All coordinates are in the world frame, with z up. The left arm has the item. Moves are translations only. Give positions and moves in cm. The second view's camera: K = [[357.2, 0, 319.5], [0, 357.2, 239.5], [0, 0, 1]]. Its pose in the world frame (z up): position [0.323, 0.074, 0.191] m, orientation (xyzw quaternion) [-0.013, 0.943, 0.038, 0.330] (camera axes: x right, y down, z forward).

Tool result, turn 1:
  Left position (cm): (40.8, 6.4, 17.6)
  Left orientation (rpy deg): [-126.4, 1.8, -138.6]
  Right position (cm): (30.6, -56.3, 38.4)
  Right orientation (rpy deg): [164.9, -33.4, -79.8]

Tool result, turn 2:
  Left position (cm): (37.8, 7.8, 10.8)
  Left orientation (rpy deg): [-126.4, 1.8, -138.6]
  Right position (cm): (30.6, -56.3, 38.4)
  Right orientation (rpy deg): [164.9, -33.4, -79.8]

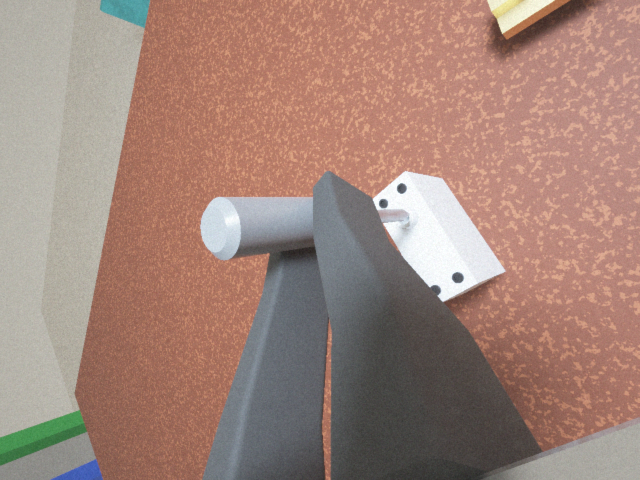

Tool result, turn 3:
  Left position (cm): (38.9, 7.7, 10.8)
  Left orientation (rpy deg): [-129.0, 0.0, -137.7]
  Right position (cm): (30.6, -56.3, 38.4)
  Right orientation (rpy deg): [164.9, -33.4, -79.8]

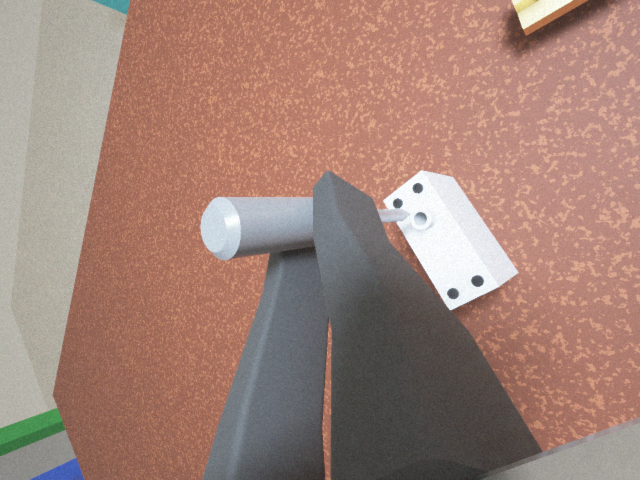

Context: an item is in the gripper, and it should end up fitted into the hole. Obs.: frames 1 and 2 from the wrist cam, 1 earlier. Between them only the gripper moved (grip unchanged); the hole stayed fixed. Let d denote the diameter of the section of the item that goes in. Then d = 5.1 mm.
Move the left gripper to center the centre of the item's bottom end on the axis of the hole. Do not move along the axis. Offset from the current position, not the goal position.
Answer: (-0.2, 0.2, 0.0)
